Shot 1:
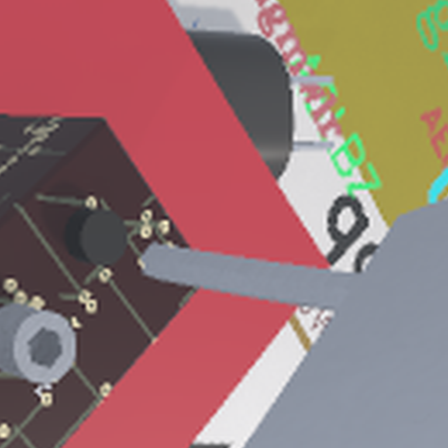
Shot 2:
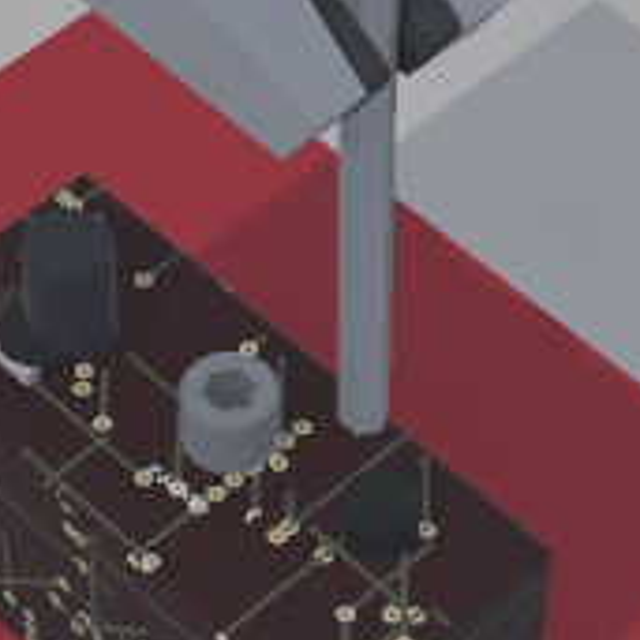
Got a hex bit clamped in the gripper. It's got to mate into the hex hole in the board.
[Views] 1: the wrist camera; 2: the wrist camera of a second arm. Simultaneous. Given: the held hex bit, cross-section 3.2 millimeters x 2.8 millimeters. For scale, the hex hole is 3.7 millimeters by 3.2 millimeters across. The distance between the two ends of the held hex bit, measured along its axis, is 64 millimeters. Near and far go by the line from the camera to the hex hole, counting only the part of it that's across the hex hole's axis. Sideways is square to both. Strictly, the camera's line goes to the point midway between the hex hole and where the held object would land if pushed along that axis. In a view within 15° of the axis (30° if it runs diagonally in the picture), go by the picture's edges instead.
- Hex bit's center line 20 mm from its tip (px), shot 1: [329, 290]
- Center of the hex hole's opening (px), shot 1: [45, 347]
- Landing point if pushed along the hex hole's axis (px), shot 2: [361, 474]
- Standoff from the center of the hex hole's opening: 5.8 mm
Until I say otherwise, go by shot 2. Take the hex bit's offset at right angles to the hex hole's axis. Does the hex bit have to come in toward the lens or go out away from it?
out
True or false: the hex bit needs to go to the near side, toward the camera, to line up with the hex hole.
False
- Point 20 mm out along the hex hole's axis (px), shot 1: [200, 390]
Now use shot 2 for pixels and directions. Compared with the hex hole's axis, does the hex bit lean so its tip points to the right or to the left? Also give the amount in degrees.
Right, 1.3°
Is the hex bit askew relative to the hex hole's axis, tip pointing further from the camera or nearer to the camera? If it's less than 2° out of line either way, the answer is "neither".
neither
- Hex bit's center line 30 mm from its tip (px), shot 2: [367, 78]
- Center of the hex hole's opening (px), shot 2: [229, 389]
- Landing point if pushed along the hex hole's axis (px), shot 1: [113, 254]
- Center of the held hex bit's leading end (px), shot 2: [363, 417]
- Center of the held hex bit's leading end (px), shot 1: [154, 261]
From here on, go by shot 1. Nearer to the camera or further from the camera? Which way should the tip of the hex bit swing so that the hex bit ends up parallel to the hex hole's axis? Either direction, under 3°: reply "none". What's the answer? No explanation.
none
